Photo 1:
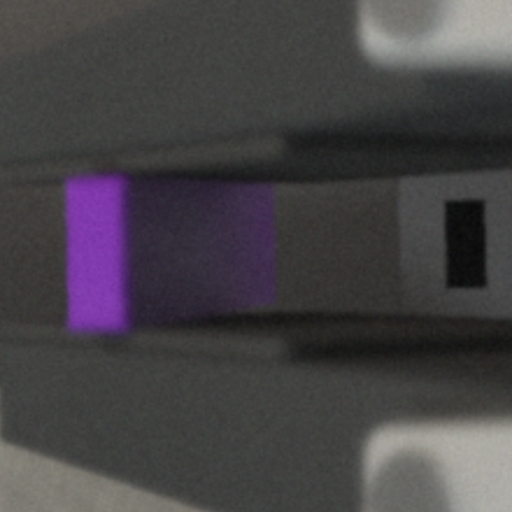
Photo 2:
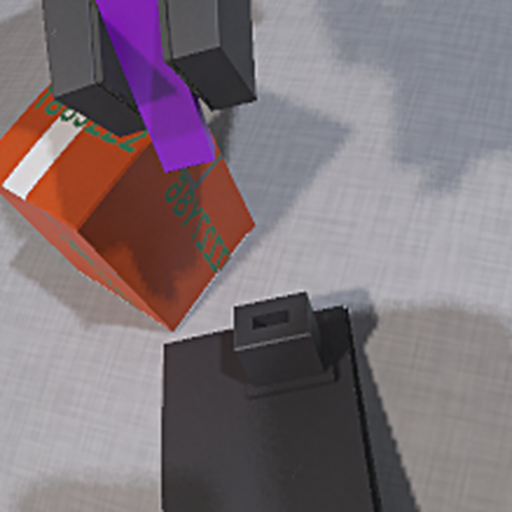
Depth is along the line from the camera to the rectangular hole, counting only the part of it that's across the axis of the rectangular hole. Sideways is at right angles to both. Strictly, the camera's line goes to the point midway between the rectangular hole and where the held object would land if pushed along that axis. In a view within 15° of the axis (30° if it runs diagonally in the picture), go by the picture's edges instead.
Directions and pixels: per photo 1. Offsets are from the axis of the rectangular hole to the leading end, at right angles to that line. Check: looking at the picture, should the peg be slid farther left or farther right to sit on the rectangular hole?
Farther right
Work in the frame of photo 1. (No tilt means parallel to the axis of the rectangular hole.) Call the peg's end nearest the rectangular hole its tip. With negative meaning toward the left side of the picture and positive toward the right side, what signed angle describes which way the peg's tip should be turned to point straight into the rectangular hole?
+2.9°
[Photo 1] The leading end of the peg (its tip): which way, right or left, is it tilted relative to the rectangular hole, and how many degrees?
Left, 2.9°
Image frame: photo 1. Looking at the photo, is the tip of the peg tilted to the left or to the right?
To the left.
